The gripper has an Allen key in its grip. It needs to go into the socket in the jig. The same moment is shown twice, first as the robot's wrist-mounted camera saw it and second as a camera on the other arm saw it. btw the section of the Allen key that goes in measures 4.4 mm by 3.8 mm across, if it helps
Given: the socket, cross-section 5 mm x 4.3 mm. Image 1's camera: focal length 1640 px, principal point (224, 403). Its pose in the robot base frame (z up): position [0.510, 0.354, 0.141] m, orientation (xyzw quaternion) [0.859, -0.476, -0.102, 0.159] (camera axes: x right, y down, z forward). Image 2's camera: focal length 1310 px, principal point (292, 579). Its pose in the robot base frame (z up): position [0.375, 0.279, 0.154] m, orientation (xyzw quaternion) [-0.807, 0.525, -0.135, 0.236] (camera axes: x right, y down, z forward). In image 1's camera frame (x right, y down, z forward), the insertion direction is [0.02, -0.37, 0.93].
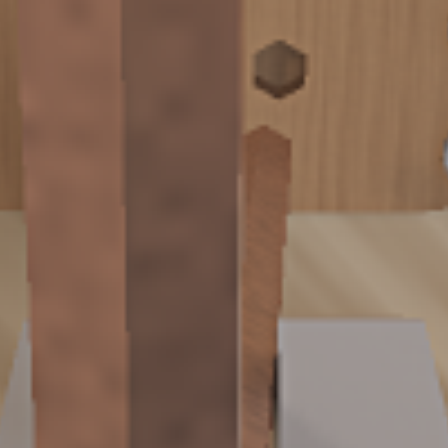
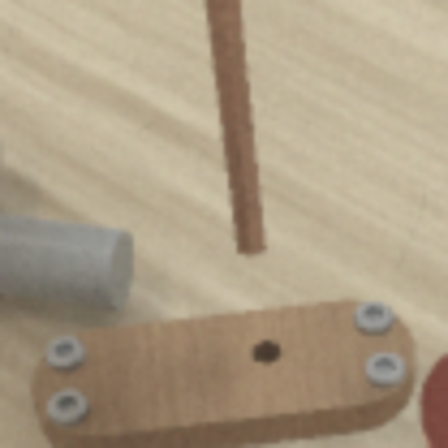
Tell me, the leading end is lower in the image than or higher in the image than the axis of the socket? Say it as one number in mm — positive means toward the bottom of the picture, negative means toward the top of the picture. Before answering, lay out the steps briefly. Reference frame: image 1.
Leading end at (263, 155), socket at (279, 70)
Gap along the axis ≈ 22.9 mm
Pushed straight in, it lands at (264, 91)
Its miss has a component of 21.3 px toward the bottom of the picture
Scale that way ≈ 12.23 px/mm
Offset = 21.3 / 12.23 = 1.7 mm
So: +1.7

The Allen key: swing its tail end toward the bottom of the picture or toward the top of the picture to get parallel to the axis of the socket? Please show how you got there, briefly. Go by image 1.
Leading end at (263, 155)
50 mm back along its center line: (226, 382)
If it were straight, that would be at (260, 436)
The difference has a component of 52.1 px toward the top of the picture
At about 22.84 px/mm, that's 52.1 / 22.84 = 2.3 mm
Its tail end leans asin(2.3 / 50) = 3° that way, so its leading end points toward the bottom of the picture
So: Down

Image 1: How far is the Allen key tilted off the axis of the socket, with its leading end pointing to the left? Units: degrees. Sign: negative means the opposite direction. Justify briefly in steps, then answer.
Leading end at (263, 155)
50 mm back along its center line: (226, 382)
If it were straight, that would be at (260, 436)
The difference has a component of 34.5 px to the left
At about 24.62 px/mm, that's 34.5 / 24.62 = 1.4 mm
Its tail end leans asin(1.4 / 50) = 2° that way, so its leading end points to the right
So: -2

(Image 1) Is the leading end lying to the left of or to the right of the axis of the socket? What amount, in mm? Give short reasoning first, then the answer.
Leading end at (263, 155), socket at (279, 70)
Gap along the axis ≈ 22.9 mm
Pushed straight in, it lands at (264, 91)
Its miss has a component of 14.8 px to the left
Scale that way ≈ 12.21 px/mm
Offset = 14.8 / 12.21 = 1.2 mm
So: 1.2 mm left
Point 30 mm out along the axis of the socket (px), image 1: (282, 153)
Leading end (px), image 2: (251, 247)
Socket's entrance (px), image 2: (266, 352)
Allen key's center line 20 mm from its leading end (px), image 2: (236, 119)
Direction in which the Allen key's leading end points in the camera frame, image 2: [0.06, 0.56, 0.83]
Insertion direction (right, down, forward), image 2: [0.03, 0.52, 0.85]
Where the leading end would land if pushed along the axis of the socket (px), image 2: (260, 362)
